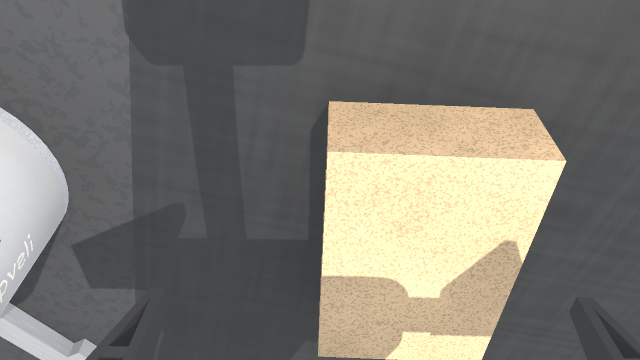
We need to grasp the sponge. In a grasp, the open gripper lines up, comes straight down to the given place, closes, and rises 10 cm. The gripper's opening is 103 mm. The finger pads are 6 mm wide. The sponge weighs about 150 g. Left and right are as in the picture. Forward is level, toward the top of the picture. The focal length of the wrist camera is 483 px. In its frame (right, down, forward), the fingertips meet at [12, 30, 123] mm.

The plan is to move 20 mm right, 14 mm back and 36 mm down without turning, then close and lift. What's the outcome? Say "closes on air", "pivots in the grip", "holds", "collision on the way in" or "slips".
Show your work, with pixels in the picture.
Open fingertips: [265, 234] and [579, 240]
Their height above the table: 24 mm
Way in: clear.
The fingers overlap it by 4 mm from their tips.
Width at the pads: 65 mm
Once gripped, the pads press on it head-on.
Weight: about 150 g
Center of mass: [413, 247], 15 mm horizontally from the middle of where it's gripped
The pads can hold that.
Answer: holds
